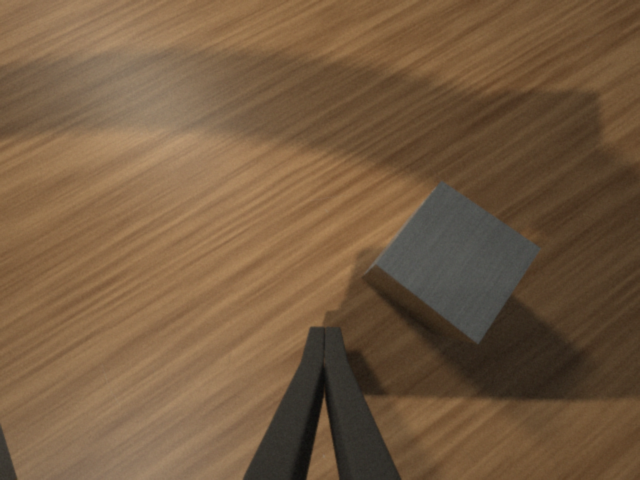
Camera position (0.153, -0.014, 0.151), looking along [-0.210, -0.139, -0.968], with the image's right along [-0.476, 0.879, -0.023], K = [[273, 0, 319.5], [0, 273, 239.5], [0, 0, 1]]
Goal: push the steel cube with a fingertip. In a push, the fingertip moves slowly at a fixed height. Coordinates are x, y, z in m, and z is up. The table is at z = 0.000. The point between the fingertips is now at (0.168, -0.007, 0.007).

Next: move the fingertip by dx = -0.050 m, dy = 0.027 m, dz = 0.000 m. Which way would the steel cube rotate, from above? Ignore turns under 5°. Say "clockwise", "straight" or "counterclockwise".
straight

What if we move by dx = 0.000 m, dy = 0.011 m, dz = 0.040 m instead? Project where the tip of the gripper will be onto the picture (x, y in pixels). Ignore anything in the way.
(351, 373)

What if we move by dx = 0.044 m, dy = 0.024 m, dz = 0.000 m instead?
(326, 461)
